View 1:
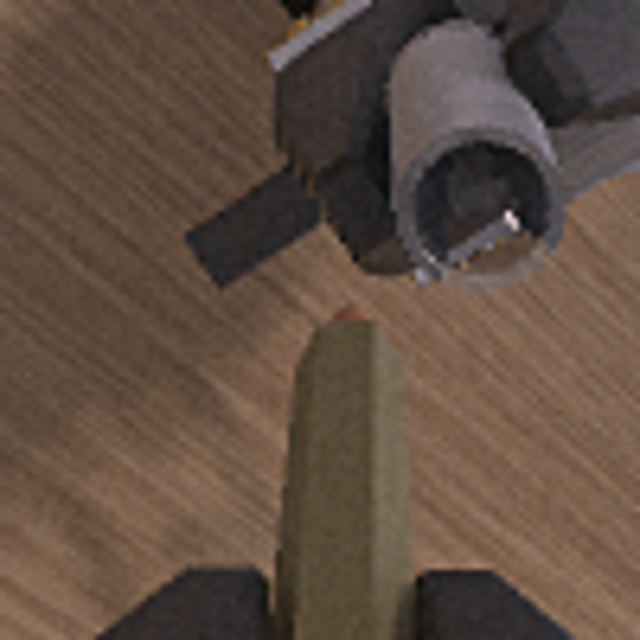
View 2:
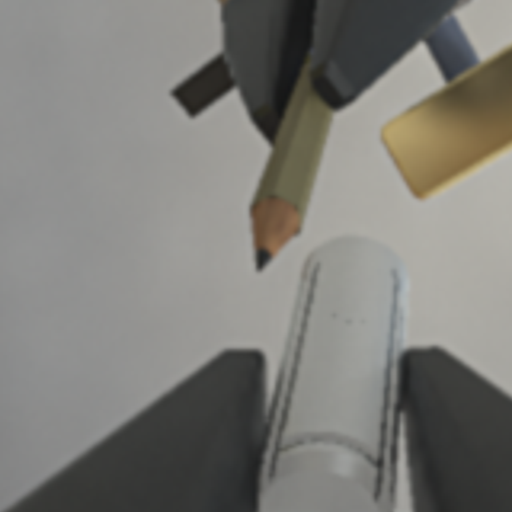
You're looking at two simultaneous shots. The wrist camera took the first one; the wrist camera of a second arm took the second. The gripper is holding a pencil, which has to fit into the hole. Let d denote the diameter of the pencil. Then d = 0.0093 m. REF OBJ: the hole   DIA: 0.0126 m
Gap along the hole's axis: 0.4 cm
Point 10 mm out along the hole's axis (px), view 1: (487, 242)
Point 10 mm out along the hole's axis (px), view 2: (359, 249)
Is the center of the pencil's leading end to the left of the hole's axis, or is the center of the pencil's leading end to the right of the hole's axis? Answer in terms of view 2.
Left
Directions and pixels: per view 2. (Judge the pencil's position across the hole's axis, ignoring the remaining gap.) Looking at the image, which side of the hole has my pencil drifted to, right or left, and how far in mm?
Left, 14 mm
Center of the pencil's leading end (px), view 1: (351, 308)
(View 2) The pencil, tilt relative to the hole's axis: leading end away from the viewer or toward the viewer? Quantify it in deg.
Toward, 1°
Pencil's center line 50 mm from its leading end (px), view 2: (301, 139)
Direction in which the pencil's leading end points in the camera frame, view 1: [-0.01, -0.40, 0.92]
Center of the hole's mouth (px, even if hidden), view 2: (354, 283)
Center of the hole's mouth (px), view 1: (481, 210)
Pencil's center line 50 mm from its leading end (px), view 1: (344, 527)
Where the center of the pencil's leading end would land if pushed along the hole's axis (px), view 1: (351, 295)
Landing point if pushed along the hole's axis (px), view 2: (255, 280)
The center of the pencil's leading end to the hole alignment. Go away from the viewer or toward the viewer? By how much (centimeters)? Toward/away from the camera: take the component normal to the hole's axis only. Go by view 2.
Toward, 0.3 cm
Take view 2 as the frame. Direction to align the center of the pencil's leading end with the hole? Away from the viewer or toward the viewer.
Toward
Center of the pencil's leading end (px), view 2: (259, 268)
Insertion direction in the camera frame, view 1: [-0.01, -0.42, 0.91]
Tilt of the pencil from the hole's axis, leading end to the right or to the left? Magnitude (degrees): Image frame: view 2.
Left, 1°
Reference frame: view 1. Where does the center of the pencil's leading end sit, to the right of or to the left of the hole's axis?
Left
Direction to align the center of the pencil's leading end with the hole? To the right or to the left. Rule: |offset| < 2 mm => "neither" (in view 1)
Right
